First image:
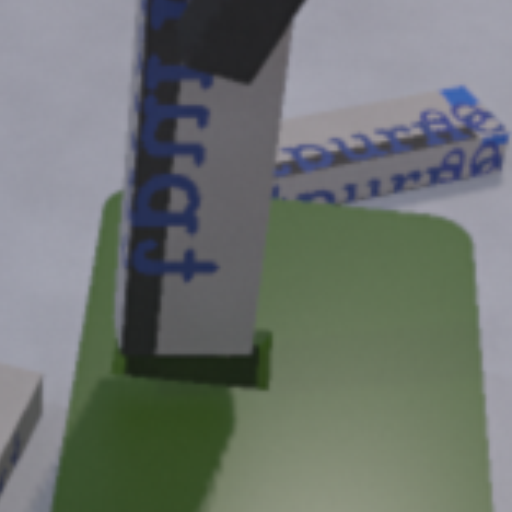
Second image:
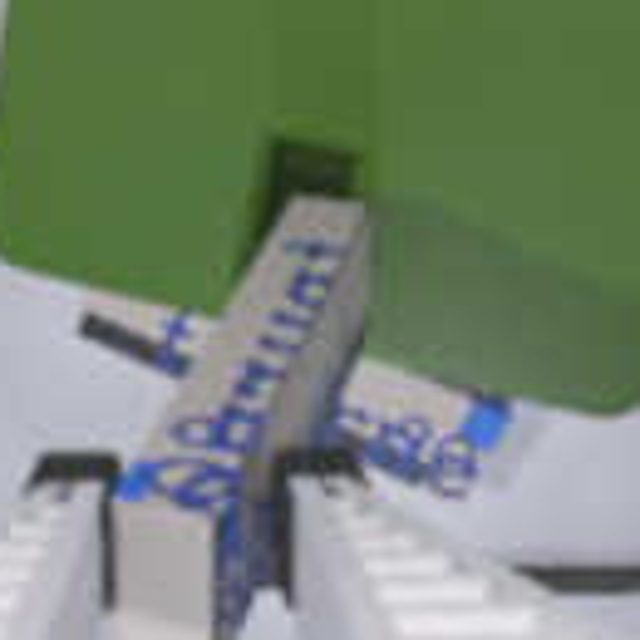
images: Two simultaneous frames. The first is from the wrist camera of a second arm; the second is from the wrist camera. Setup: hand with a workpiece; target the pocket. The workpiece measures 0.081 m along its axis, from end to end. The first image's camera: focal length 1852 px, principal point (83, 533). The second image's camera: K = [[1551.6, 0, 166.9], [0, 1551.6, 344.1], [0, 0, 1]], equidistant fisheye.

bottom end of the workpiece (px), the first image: (181, 339)
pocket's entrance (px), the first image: (192, 352)
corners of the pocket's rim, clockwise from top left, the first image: (129, 323), (261, 336), (258, 382), (122, 368)
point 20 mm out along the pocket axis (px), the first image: (203, 259)
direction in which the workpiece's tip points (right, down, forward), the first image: [-0.05, 0.77, 0.63]
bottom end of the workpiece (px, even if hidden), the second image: (331, 269)
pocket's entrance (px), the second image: (299, 223)
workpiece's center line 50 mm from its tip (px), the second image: (243, 444)
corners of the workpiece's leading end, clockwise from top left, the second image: (300, 199), (368, 207), (362, 336), (296, 327)
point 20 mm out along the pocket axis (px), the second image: (280, 282)
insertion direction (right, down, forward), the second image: [0.21, -0.48, 0.85]
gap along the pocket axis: 7.8 mm
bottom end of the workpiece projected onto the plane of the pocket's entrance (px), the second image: (337, 246)
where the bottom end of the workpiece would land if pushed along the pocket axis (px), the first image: (177, 374)
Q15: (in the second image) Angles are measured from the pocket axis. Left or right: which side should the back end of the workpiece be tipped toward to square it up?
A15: Right
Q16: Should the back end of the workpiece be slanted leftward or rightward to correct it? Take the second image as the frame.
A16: It should be slanted rightward.
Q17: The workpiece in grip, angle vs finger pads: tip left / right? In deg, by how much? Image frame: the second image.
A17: right, 17 degrees
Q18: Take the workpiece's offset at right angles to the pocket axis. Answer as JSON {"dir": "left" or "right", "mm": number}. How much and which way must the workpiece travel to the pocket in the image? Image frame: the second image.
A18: {"dir": "left", "mm": 6.5}
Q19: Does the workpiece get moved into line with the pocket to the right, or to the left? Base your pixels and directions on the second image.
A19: left
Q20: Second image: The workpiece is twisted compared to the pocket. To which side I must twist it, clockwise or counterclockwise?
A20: Clockwise
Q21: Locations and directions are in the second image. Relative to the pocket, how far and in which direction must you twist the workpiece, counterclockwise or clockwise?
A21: Twist it 11° clockwise.
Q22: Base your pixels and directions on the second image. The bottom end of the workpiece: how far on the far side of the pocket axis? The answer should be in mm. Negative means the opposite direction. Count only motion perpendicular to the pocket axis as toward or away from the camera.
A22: +1.9
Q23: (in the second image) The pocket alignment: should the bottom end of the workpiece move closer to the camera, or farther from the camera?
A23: closer
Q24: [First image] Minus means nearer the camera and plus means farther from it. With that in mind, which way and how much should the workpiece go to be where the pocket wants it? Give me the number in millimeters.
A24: +6.4 mm
